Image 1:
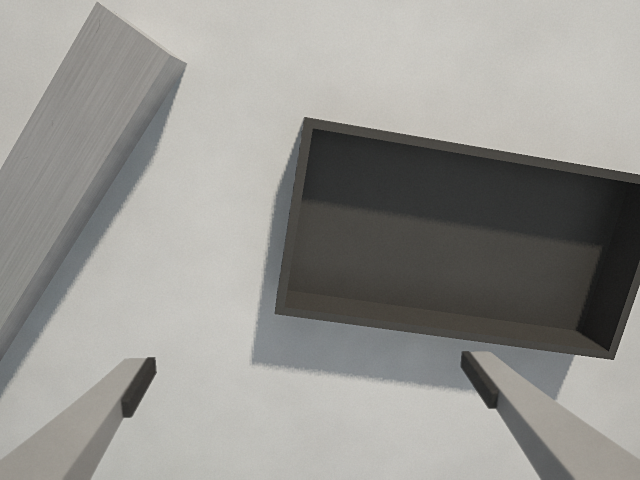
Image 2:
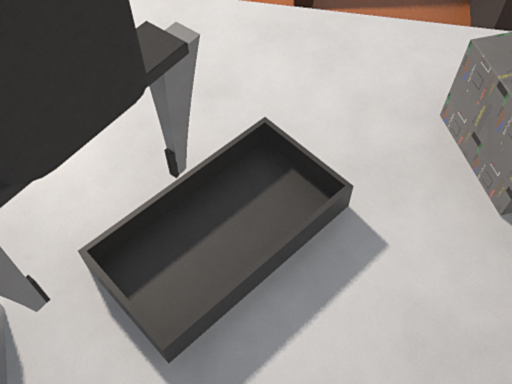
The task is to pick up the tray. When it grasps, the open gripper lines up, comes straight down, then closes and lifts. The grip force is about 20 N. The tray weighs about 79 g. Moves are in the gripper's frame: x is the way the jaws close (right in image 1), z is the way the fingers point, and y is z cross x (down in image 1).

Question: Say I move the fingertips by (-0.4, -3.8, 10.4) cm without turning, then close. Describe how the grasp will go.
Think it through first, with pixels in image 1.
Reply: Open fingertips: (206, 171) and (381, 171)
Their height above the table: 1.0 cm
Way in: clear.
The fingers overlap it by 1.5 cm from their tips.
Width at the pads: 0.4 cm
Once gripped, the pads press on it about 5° from head-on.
Weight: about 79 g
Center of mass: (458, 238), 8.3 cm horizontally from the middle of where it's gripped
The pads can hold that.
Answer: It's held firmly, and lifts cleanly.
